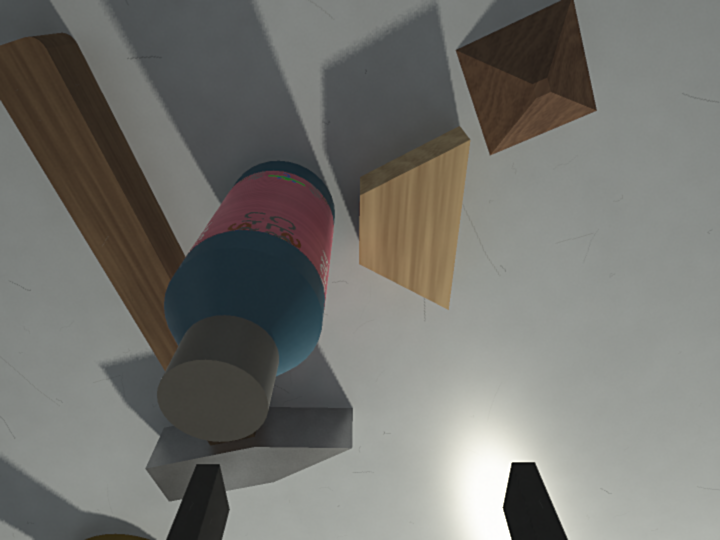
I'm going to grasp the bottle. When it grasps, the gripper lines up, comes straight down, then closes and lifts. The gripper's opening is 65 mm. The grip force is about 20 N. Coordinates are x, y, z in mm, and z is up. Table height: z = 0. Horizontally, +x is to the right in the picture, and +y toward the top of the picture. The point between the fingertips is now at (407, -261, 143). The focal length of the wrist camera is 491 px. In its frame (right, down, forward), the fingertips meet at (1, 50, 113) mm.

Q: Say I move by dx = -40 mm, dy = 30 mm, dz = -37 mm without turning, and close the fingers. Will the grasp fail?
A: Yes
